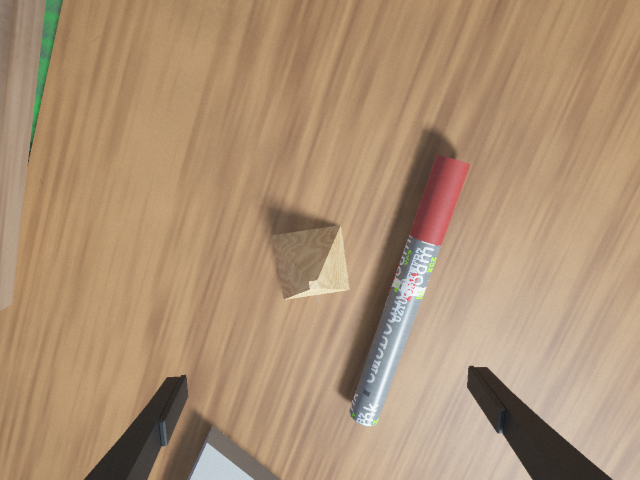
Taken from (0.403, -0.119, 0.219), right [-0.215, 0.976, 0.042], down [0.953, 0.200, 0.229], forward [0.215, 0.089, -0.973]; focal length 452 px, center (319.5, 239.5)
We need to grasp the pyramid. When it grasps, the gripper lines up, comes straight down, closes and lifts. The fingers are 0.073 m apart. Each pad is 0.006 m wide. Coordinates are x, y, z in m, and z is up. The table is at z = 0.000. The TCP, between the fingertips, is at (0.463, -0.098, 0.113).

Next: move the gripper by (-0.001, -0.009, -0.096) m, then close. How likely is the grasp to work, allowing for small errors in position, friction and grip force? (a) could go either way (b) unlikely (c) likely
a
